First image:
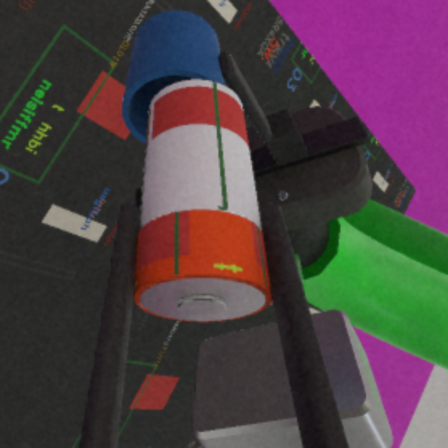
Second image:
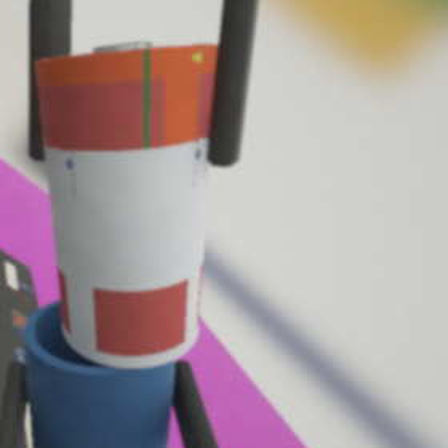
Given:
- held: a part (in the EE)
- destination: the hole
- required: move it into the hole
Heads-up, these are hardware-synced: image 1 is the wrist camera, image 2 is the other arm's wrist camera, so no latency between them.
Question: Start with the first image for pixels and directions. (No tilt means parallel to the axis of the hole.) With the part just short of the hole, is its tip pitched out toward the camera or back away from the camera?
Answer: Out toward the camera
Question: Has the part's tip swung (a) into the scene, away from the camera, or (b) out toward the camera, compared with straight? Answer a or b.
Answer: b
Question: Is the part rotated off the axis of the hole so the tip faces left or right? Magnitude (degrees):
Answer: 0°
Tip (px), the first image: (195, 113)
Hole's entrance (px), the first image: (175, 113)
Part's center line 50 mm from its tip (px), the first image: (200, 255)
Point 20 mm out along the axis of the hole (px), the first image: (174, 154)
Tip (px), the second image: (128, 322)
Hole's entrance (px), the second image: (98, 326)
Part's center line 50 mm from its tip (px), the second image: (124, 114)
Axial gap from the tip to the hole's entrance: 2 mm
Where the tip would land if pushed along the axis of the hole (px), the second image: (128, 329)
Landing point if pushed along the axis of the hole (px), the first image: (195, 109)
